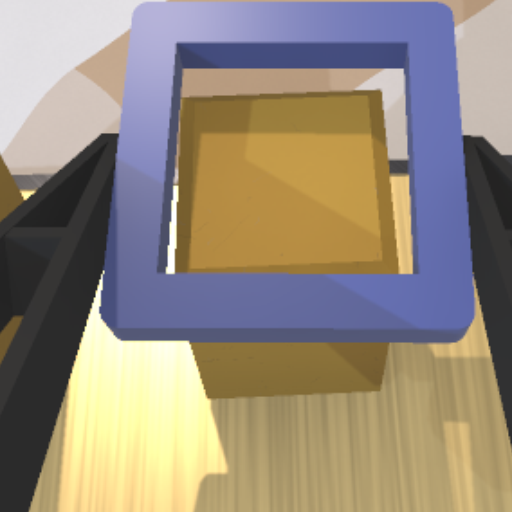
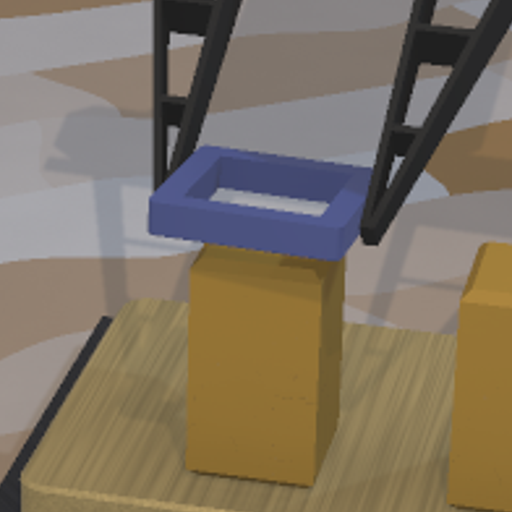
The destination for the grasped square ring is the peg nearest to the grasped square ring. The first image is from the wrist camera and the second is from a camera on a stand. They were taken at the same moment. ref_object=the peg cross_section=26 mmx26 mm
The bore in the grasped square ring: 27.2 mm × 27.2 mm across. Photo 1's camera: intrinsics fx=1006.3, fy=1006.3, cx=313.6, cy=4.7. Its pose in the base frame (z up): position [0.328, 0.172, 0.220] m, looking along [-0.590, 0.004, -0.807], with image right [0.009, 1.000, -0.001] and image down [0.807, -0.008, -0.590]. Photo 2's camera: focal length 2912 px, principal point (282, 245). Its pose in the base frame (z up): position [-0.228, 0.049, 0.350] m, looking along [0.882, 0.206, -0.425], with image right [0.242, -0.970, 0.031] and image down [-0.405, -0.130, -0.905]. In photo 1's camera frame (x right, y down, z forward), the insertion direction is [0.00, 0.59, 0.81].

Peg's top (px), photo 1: (283, 177)
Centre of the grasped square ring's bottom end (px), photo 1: (291, 173)
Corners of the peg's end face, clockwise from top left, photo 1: (194, 102), (367, 95), (382, 260), (189, 268)
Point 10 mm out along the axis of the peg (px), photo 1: (281, 136)
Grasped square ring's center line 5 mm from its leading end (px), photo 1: (290, 156)
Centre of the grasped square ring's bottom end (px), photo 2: (267, 218)
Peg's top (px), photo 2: (270, 239)
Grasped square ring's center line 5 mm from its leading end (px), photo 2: (268, 193)
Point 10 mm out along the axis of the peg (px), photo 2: (271, 193)
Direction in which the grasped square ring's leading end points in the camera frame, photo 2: [-0.06, 0.94, 0.34]
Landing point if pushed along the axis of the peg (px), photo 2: (266, 236)
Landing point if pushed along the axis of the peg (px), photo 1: (292, 188)
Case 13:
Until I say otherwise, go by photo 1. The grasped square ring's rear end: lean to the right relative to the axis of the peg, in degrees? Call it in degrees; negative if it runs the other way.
-1
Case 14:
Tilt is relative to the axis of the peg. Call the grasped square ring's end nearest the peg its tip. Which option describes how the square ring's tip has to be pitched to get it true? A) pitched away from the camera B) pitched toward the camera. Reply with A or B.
B
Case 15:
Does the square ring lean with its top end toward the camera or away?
toward
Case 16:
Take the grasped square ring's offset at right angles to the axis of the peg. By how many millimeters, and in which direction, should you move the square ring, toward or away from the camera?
1 mm away from the camera
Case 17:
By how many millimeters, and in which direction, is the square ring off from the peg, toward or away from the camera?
1 mm toward the camera
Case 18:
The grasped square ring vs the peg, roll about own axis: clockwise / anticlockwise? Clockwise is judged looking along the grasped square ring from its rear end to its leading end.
Clockwise
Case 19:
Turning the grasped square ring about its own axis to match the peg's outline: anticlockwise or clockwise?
Anticlockwise
